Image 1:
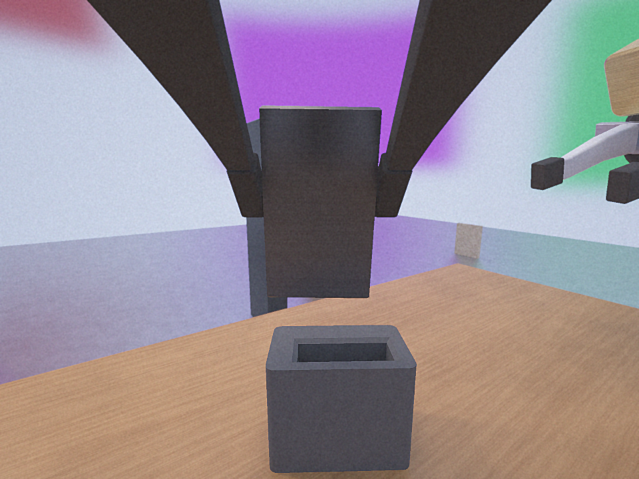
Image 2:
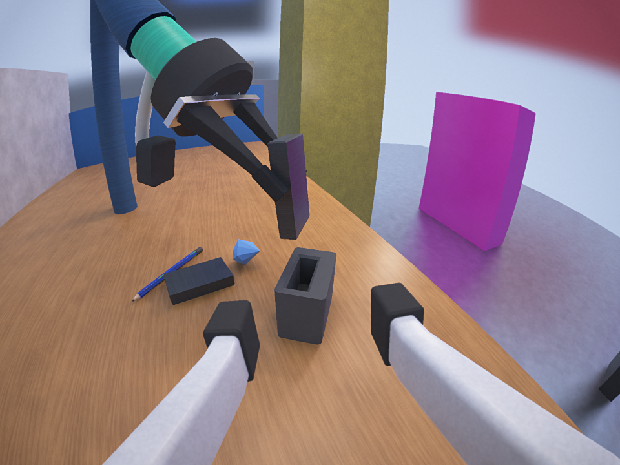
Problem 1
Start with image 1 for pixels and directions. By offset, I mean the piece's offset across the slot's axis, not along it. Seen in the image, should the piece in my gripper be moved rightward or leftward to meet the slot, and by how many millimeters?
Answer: Rightward, 12 mm
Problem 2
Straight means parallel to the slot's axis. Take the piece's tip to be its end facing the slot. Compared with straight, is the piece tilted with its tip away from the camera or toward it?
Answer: It's tilted with its tip away from the camera.
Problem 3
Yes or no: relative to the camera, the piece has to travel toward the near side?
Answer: No
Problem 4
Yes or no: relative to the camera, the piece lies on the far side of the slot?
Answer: No
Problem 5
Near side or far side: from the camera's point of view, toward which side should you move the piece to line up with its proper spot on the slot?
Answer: Far side
